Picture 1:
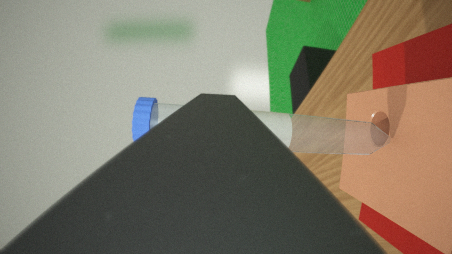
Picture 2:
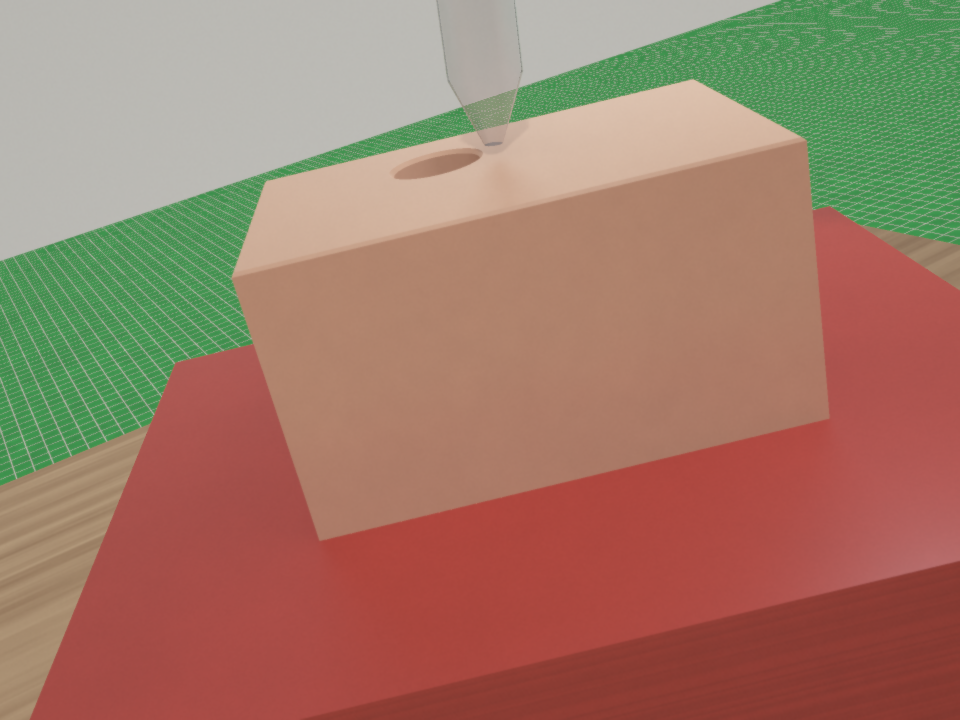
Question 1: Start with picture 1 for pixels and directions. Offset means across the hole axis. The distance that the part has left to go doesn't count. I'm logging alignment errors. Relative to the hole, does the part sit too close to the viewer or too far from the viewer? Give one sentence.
It sits too close to the viewer.
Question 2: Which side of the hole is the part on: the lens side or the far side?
the lens side
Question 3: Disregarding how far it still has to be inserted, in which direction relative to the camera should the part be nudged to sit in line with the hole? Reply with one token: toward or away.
away
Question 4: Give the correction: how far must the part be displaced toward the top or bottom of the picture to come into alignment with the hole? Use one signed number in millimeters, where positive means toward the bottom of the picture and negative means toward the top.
-5.1 mm
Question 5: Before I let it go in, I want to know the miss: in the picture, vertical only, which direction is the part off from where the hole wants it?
Down
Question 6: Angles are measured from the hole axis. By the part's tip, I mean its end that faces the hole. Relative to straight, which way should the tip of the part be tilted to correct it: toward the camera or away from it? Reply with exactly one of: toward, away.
toward
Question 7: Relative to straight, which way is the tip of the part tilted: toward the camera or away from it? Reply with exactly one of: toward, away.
away
